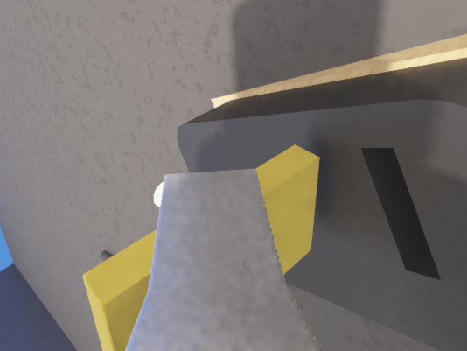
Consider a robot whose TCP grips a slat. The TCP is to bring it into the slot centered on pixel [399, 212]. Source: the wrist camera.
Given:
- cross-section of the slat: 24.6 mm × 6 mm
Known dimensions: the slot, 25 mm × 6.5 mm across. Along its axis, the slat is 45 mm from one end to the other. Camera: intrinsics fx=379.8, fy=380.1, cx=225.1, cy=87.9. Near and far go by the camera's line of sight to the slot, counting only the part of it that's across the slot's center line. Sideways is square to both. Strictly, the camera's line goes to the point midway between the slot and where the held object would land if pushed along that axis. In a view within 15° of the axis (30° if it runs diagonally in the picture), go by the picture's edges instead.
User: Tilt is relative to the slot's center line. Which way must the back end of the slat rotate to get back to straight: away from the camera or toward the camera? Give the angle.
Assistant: Away from the camera, 4°
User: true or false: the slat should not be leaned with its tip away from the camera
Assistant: true
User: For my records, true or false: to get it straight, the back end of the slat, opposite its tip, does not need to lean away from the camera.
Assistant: False
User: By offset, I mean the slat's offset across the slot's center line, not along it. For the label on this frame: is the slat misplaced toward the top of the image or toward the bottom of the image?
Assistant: Top
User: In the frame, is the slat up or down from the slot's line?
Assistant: It's up from the line in the frame.
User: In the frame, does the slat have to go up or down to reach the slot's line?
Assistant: It has to go down in the frame.
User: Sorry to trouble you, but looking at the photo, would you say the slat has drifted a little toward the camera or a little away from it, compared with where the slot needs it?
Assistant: away
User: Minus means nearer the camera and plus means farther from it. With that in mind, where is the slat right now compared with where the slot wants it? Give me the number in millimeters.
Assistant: +14 mm
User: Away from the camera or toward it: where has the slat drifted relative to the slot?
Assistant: Away from it
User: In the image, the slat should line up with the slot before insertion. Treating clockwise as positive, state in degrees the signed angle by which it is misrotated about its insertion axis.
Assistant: +27°
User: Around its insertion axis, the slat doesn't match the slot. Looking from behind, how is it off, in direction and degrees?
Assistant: Clockwise by 27°
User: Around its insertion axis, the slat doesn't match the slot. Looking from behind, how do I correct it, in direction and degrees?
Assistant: Counter-clockwise by 27°
